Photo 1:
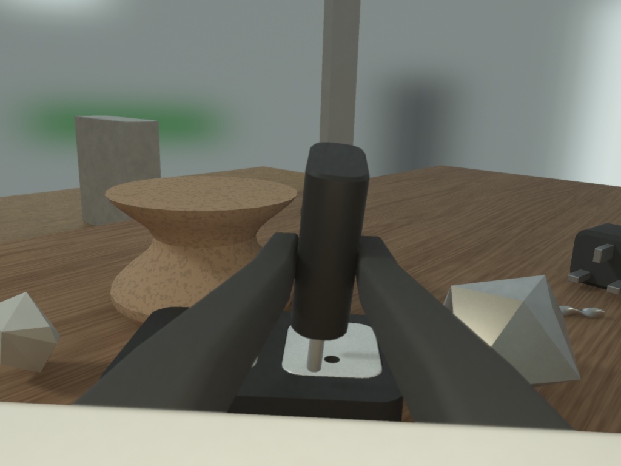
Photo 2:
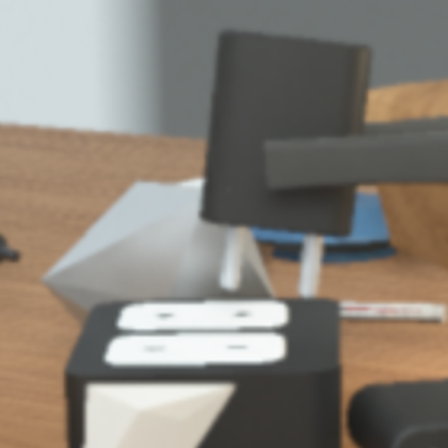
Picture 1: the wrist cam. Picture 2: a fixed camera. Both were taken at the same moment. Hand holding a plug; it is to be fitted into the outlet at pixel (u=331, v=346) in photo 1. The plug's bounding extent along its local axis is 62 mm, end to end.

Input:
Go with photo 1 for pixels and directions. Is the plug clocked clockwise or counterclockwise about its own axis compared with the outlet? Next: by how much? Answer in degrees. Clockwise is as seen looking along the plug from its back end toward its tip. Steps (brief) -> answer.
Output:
Across its tip, its midline runs from (308, 349) to (321, 351)
Matched to the outlet, that would run from (308, 349) to (321, 351)
So it's rolled about 0°
So: 0 deg
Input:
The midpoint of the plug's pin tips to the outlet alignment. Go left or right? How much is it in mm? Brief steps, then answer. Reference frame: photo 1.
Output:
Tip at (314, 350), outlet at (331, 346)
Gap along the axis ≈ 6.4 mm
Pushed straight in, it lands at (314, 368)
Its miss has a component of 16.6 px left
Scale that way ≈ 3.02 px/mm
Offset = 16.6 / 3.02 = 5.5 mm
So: right, 5.5 mm
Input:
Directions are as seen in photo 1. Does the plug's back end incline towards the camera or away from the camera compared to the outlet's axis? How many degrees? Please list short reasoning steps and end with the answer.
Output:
Tip at (314, 350)
50 mm back along its center line: (333, 199)
If it were straight, that would be at (320, 193)
The difference has a component of 4.3 px towards the camera
At about 0.66 px/mm, that's 4.3 / 0.66 = 6.5 mm
Its back end leans asin(6.5 / 50) = 7° that way, so its tip points away from the camera
So: towards, 7 deg
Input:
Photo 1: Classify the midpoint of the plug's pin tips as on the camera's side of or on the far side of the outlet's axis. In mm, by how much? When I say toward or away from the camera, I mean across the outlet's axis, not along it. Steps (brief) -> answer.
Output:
Photo 1: tip at (314, 350), outlet at (331, 346)
Photo 2: tip at (268, 292), outlet at (203, 315)
Let g be the gap along the axis, d the offset away from photo 1's camera, and s the offset to the right in photo 1
s ≈ -5.5 mm
In photo 1 it looks -1.6 mm out along the axis: 0.89 g + 0.45 d + 0.01 s = -1.6
In photo 2 it looks 15.8 mm across the axis (right is positive): -1.0 d + 0.06 s = 15.8
Solving: g = 6.4 mm, d = -16.1 mm
So: camera's side, 16.1 mm
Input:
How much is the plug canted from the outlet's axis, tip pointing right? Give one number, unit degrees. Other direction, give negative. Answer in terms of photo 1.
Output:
-4
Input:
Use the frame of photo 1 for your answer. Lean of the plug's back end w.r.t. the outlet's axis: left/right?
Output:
right
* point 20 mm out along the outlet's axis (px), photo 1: (334, 291)
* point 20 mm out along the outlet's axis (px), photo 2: (201, 234)
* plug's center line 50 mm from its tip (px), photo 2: (290, 87)
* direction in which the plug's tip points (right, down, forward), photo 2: [-0.12, 0.99, 0.10]
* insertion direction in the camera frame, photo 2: [0.01, 0.98, 0.18]
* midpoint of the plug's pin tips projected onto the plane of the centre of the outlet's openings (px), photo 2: (268, 318)
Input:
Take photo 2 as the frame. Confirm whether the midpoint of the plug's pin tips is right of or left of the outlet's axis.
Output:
right
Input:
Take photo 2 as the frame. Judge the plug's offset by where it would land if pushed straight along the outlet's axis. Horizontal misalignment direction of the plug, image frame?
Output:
right
